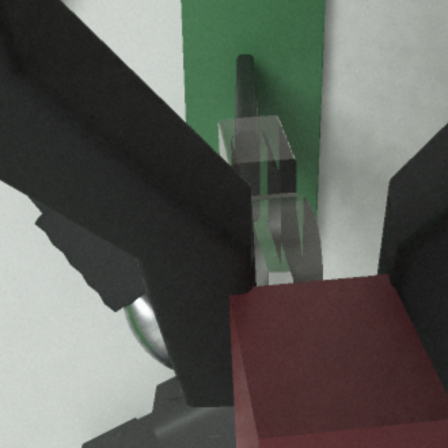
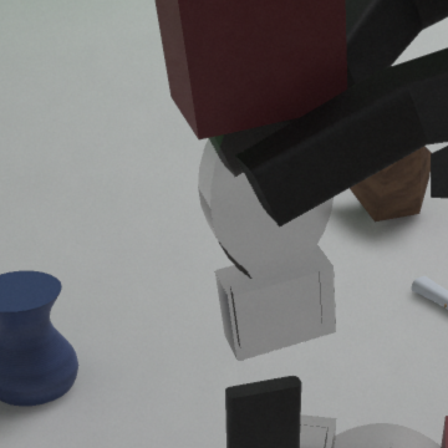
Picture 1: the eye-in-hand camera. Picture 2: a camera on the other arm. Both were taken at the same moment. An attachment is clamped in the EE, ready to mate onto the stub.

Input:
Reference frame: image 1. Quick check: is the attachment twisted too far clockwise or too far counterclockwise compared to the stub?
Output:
counterclockwise
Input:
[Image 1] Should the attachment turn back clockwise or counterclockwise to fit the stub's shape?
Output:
clockwise
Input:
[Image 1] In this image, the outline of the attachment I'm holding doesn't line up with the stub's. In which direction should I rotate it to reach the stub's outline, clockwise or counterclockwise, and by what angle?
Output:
Clockwise, 1.9°.
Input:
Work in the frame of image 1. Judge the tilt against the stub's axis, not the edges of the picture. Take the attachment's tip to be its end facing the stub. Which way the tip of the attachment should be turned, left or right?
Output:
It should be turned to the right.
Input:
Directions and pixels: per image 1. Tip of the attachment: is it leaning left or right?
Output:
Left.
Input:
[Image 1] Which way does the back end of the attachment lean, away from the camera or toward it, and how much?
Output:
Away from the camera, 7.5 degrees.
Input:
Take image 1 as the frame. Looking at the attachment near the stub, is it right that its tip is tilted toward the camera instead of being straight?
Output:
Yes
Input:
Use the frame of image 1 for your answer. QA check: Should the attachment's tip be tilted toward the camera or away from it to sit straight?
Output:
The tip should be tilted 7.5° away from the camera.
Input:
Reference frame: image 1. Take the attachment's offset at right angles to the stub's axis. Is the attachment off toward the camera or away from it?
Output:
toward
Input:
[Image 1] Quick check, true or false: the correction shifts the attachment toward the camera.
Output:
False
